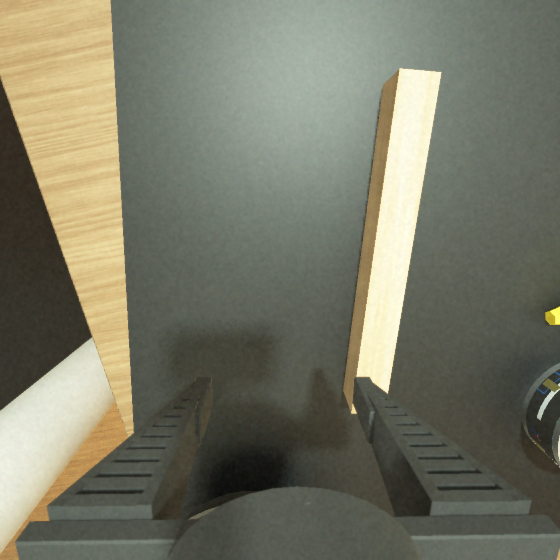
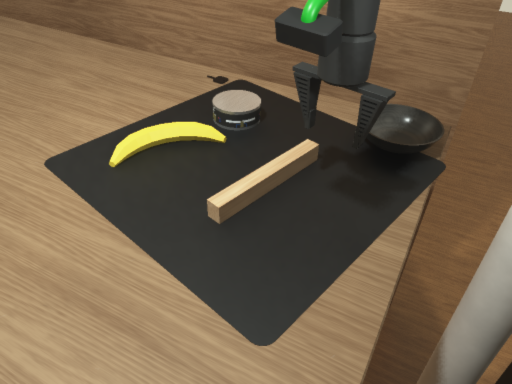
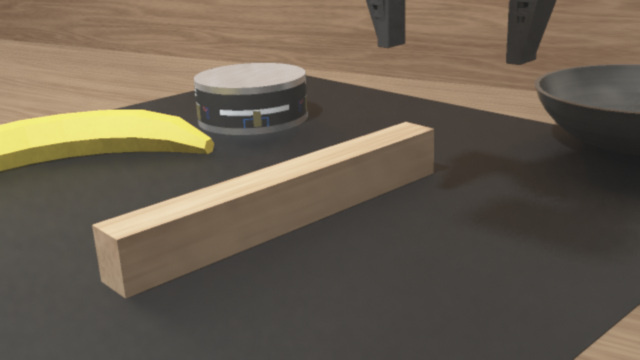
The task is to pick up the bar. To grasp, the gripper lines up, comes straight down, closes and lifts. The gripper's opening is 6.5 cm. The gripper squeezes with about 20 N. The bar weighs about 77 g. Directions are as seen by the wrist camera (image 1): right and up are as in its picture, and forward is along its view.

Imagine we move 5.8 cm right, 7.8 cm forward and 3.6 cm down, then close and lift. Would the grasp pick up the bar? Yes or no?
Yes

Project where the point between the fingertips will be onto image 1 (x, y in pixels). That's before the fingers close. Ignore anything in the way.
(366, 406)

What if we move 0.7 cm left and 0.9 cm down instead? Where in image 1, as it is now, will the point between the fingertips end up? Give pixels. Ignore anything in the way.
(267, 409)

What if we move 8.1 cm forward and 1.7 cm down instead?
(282, 377)
